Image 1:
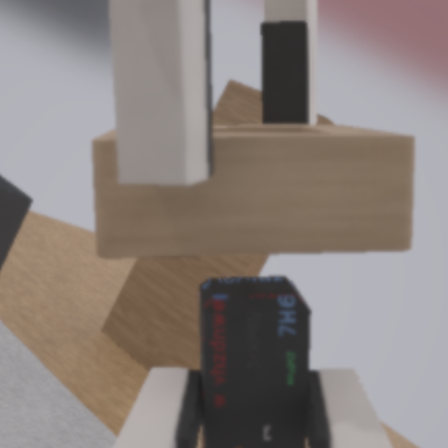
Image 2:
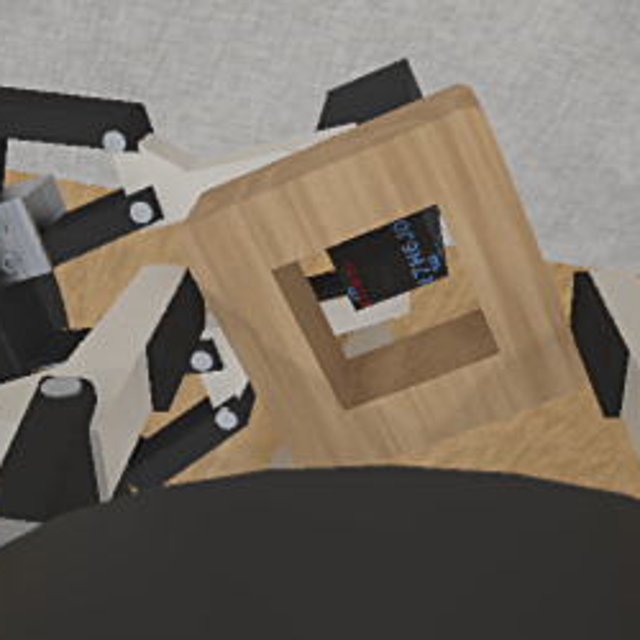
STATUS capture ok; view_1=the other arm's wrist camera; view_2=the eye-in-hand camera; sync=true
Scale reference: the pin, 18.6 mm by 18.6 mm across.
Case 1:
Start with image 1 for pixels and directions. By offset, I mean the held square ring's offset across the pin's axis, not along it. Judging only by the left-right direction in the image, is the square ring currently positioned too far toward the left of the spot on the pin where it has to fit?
Yes

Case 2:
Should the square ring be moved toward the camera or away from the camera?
toward the camera

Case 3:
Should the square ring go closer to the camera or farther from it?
Closer

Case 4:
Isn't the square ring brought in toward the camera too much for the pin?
No
